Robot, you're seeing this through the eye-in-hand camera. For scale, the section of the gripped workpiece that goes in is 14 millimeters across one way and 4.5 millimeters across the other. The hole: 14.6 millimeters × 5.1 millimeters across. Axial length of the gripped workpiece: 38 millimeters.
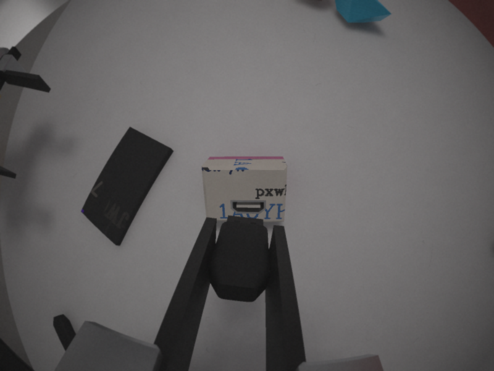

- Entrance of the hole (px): x=248, y=207
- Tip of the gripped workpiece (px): x=245, y=221
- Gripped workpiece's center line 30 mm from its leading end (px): x=239, y=274
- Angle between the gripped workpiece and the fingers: 0°
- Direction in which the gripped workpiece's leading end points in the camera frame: [0.05, -0.35, 0.93]
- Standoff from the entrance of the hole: 15 mm
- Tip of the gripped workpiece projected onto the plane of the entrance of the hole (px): x=247, y=205
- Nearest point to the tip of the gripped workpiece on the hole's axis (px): x=246, y=223
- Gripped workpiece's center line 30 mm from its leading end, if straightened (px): x=239, y=274

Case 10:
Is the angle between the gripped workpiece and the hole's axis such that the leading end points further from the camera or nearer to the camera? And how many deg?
0°

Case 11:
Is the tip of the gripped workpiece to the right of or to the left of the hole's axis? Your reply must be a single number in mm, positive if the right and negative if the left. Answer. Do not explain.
-1

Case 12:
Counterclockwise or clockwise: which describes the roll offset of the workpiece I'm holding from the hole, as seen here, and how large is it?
Clockwise, 7°.

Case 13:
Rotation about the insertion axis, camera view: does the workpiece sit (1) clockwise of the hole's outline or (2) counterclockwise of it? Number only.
1

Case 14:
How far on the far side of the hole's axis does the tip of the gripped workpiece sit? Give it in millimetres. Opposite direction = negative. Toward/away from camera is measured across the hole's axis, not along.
-1
